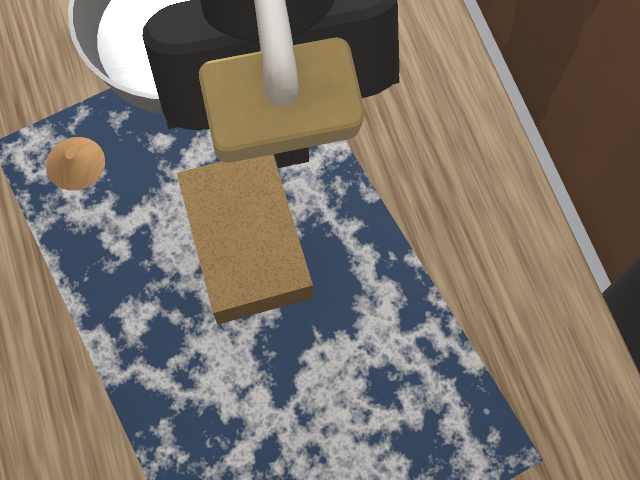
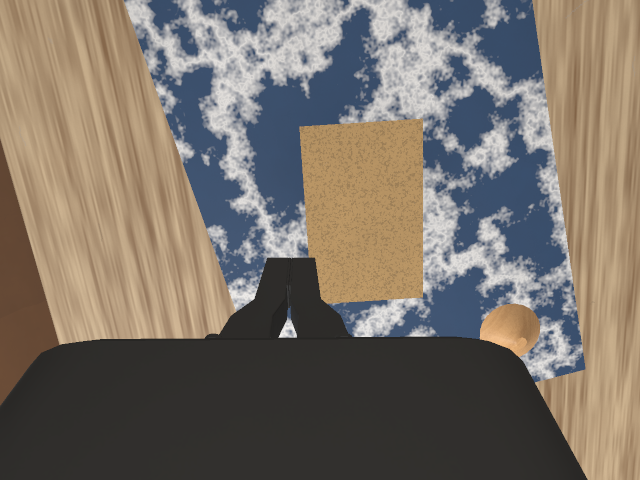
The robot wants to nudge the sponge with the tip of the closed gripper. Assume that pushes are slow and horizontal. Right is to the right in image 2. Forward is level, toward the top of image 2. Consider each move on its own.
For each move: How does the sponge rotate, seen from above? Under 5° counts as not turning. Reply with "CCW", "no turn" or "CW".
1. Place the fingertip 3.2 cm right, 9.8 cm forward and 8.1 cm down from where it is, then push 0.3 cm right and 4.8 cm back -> no turn
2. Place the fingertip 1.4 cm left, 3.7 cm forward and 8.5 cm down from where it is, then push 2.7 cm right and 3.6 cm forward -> CW
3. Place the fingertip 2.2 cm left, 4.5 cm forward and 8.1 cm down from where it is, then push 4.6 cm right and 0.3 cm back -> CW
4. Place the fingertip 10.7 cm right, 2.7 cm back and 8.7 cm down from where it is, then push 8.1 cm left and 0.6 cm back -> CW
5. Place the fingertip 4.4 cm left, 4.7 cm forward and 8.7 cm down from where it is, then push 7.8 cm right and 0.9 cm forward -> CW
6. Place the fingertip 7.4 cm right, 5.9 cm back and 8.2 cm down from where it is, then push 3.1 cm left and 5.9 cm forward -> no turn
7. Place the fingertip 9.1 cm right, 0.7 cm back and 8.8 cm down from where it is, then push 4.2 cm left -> CW
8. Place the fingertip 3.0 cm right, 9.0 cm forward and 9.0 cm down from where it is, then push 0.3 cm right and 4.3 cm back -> no turn
